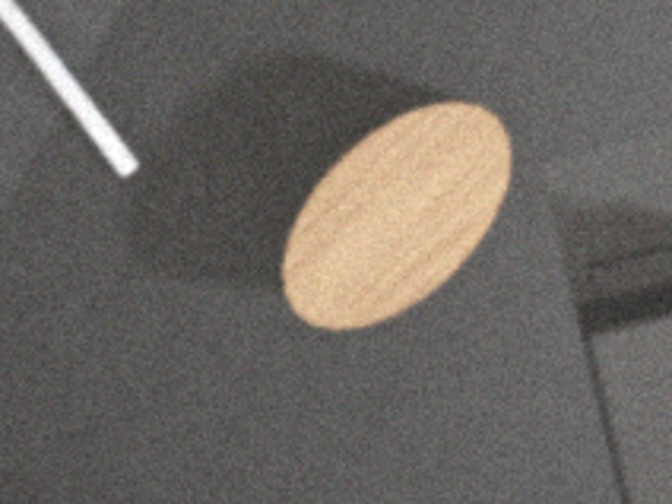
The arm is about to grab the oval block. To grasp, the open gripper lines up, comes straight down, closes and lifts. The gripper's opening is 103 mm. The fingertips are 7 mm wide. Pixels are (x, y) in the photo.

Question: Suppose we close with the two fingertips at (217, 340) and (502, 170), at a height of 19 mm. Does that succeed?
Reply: No
